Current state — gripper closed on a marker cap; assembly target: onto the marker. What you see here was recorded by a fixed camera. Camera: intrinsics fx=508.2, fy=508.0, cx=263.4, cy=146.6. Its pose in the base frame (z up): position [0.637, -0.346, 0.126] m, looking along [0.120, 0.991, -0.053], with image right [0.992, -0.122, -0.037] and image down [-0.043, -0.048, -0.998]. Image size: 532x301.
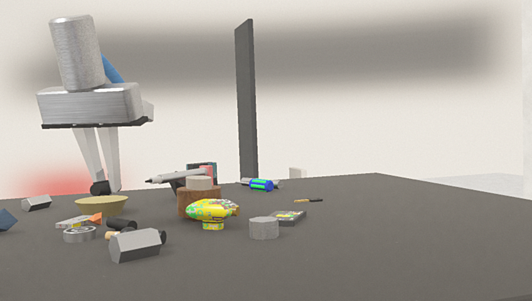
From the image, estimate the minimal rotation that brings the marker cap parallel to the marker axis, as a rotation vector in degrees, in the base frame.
[1, -1, -17]
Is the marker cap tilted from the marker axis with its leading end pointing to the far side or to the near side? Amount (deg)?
17° to the far side
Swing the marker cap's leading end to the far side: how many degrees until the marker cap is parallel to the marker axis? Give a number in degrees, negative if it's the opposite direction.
-17
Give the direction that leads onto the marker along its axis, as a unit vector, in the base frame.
[0.63, 0.77, 0.00]
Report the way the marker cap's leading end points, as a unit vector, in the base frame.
[0.38, 0.93, -0.03]
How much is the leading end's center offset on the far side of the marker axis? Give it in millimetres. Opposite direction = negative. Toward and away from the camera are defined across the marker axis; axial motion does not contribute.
4.4
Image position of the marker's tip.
(145, 181)
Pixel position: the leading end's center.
(116, 186)
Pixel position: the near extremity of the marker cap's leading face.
(121, 185)
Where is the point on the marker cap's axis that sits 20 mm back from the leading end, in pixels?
(107, 187)
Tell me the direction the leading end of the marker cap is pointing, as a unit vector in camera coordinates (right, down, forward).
[0.26, -0.03, 0.97]
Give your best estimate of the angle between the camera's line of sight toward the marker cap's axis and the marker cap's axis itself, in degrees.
32
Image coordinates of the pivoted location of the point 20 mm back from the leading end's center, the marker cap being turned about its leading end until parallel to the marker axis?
(103, 188)
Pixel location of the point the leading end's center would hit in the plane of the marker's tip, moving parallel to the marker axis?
(143, 181)
